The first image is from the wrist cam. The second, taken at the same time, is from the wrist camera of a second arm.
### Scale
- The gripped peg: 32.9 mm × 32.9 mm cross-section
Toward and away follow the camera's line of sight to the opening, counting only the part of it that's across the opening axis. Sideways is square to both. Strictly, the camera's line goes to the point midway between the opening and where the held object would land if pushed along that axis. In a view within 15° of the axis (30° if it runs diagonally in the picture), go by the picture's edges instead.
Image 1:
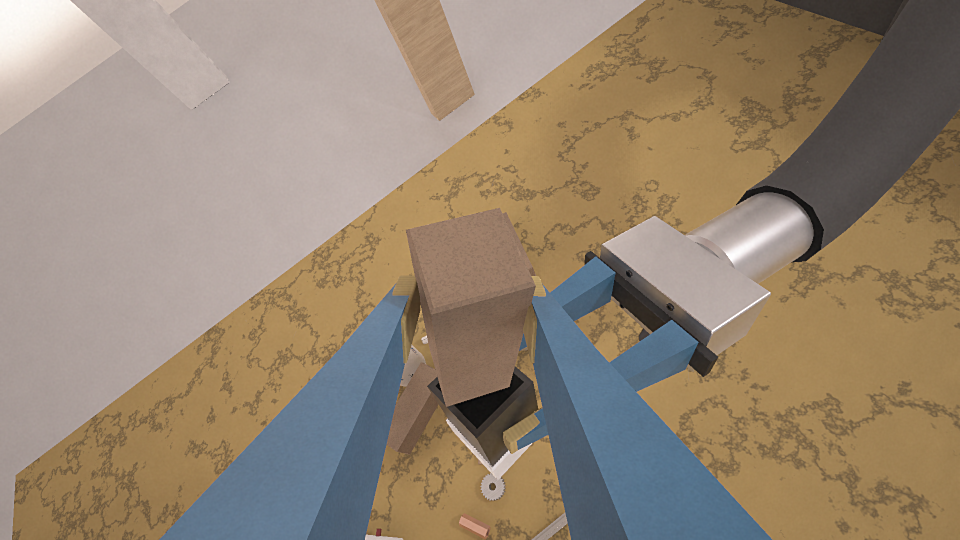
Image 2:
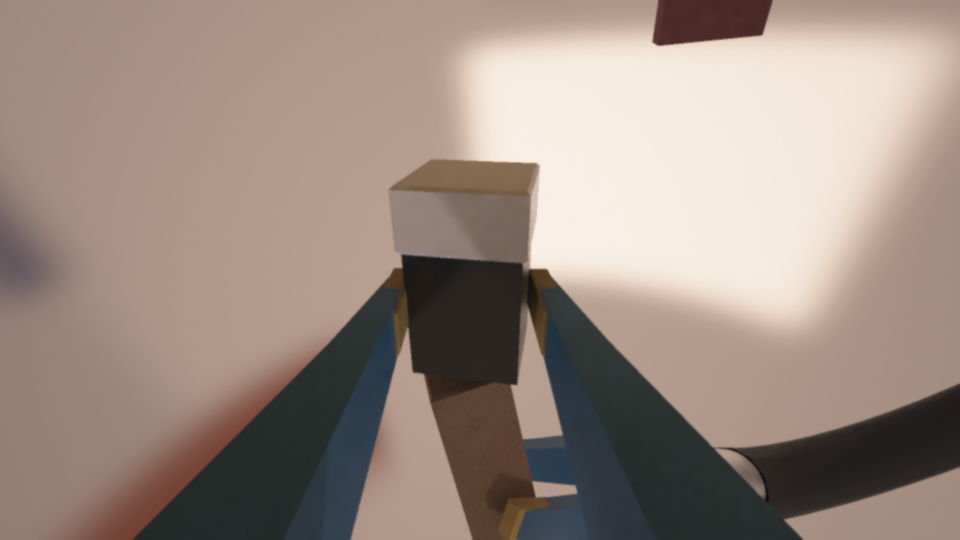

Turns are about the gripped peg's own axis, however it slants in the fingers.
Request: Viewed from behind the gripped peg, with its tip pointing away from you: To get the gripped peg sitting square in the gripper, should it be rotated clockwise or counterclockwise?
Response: clockwise
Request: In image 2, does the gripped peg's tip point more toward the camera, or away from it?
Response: toward
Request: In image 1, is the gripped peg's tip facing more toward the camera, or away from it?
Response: away
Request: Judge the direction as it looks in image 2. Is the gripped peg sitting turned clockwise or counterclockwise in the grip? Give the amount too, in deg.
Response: 17.6 degrees clockwise
